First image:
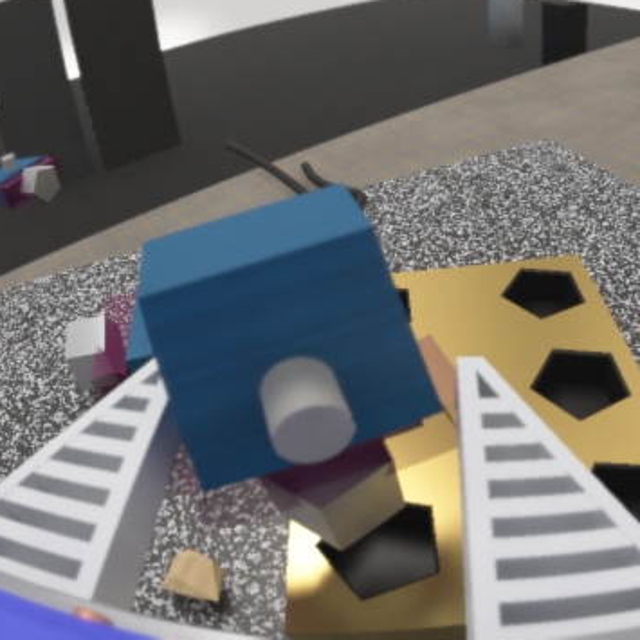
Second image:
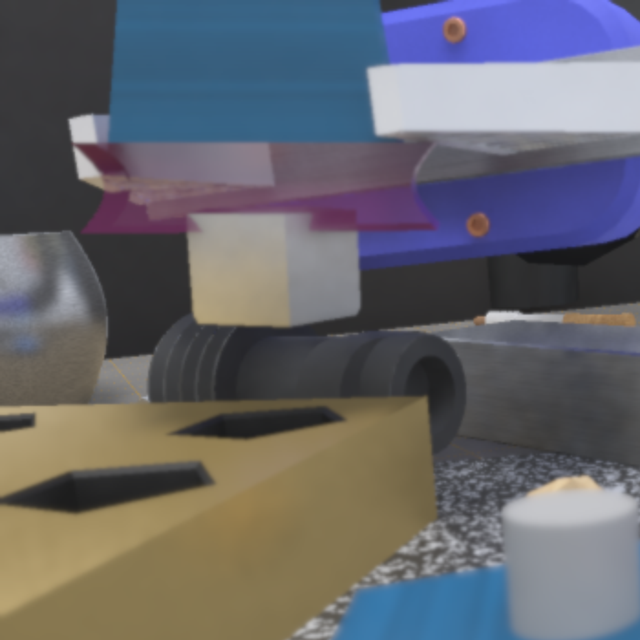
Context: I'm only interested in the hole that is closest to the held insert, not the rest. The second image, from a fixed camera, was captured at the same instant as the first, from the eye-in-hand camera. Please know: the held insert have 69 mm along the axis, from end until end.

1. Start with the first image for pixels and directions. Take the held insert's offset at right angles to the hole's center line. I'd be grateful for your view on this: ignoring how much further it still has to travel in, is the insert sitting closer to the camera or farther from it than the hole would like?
farther
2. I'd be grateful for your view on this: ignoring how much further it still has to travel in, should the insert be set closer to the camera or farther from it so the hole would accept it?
closer
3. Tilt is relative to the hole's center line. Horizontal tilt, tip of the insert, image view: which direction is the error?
Right
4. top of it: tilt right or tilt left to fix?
right
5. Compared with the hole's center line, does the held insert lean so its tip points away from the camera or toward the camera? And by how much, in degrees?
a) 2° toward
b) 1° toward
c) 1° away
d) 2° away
a
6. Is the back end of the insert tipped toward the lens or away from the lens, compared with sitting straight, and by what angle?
Away from the lens, 2°
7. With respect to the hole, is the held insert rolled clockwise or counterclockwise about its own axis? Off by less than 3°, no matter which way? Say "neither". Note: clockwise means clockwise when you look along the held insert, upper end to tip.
Counterclockwise
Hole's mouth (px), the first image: (380, 542)
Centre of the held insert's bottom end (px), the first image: (343, 496)
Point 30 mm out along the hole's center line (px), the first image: (364, 478)
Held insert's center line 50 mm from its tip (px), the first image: (279, 331)
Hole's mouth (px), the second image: (262, 422)
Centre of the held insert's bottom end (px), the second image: (275, 315)
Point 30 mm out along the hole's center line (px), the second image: (242, 255)
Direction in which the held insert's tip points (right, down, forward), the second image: [0.00, 0.97, 0.23]
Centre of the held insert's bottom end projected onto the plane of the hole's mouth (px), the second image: (287, 424)
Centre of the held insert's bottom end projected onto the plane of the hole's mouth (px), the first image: (355, 535)
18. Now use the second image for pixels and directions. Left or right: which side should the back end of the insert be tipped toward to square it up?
Left
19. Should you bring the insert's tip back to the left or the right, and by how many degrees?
The right, 3°
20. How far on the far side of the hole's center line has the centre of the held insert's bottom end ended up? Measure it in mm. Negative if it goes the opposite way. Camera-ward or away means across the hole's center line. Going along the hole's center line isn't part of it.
-5.0
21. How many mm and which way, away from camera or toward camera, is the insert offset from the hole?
5.0 mm toward the camera.
